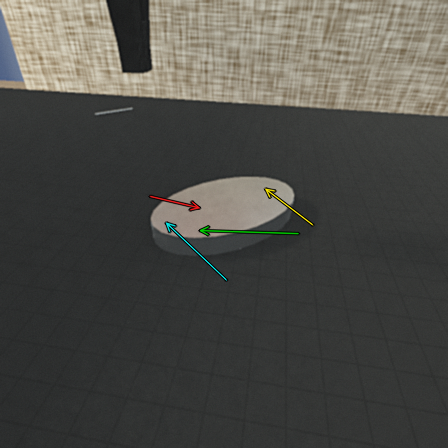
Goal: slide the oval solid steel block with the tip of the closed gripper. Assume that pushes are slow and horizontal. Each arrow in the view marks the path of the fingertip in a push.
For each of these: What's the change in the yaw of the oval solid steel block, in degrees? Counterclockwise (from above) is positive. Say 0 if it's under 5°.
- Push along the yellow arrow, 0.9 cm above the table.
32
